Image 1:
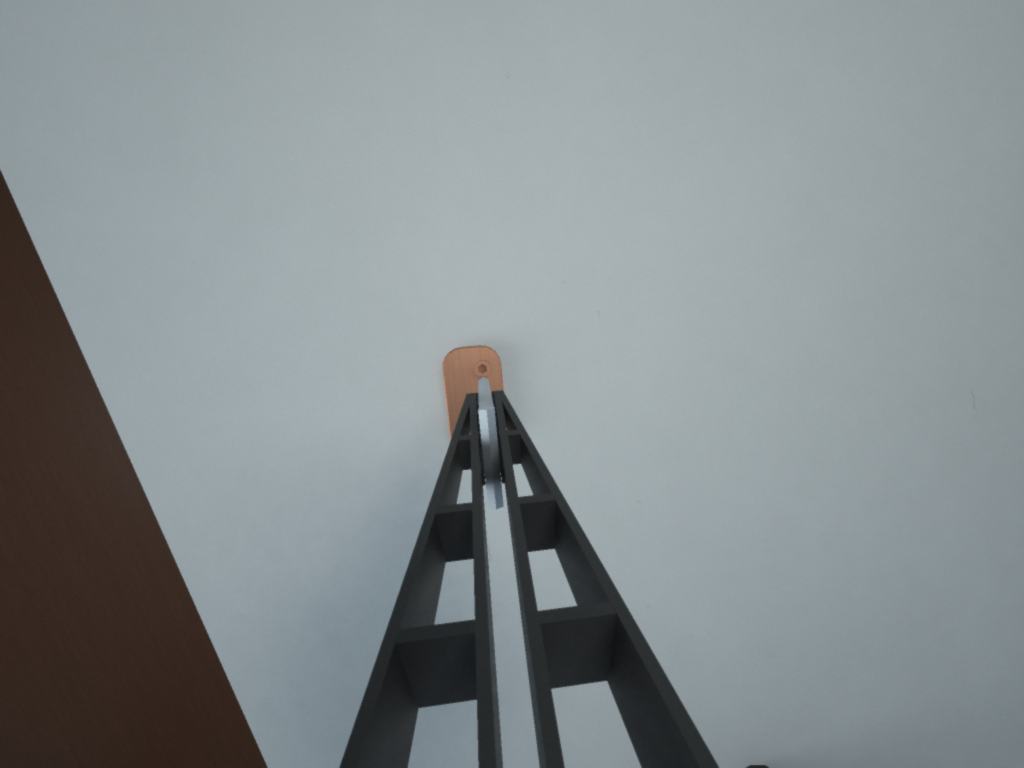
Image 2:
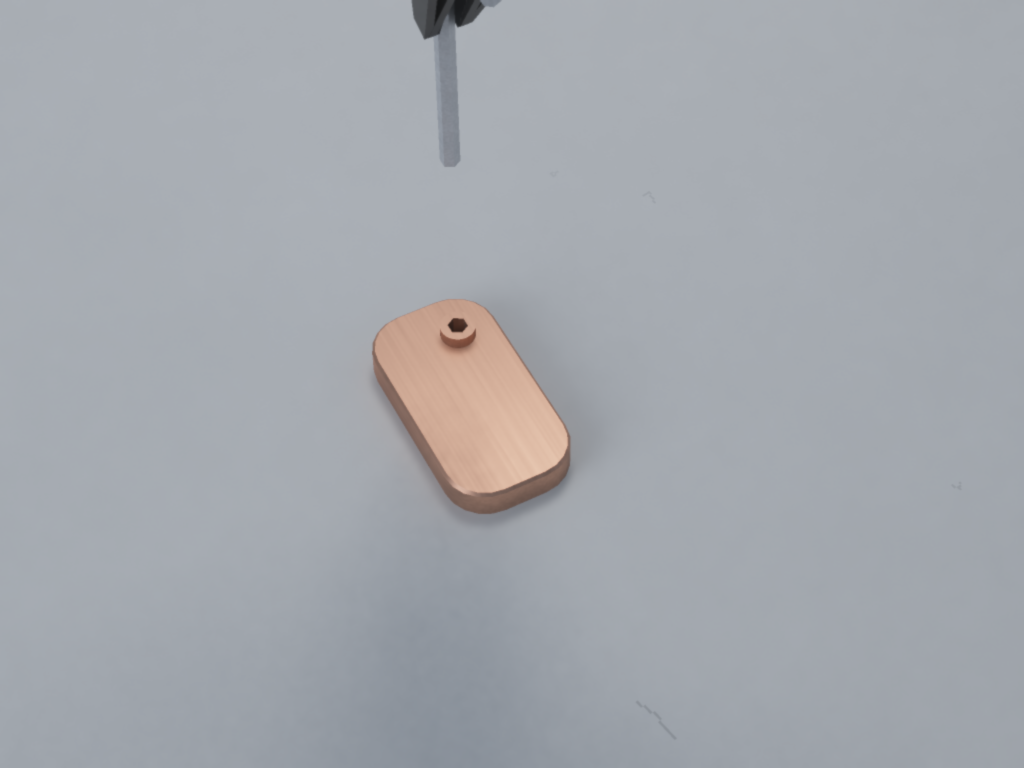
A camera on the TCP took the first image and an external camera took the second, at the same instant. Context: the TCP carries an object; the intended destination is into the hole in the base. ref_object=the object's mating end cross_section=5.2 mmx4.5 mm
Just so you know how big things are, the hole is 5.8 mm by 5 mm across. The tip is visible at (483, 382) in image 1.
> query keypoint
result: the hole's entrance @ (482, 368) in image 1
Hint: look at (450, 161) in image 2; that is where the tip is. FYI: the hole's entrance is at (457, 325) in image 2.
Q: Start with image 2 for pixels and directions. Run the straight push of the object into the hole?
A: Yes. It's lined up and straight, so slide it straight in.
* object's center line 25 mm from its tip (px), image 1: (484, 390)
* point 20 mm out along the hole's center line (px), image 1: (482, 372)
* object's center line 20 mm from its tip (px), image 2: (447, 103)
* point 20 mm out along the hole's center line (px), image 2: (455, 278)
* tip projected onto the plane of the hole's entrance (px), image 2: (457, 325)
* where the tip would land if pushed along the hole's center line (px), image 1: (482, 368)
